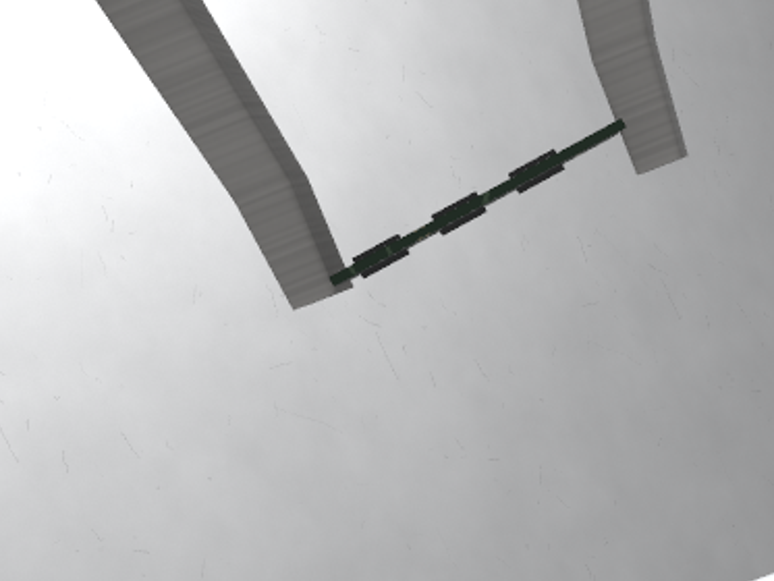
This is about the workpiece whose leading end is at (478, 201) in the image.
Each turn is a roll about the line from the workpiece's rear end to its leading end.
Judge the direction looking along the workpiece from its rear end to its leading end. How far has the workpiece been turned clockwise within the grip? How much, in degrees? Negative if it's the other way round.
7
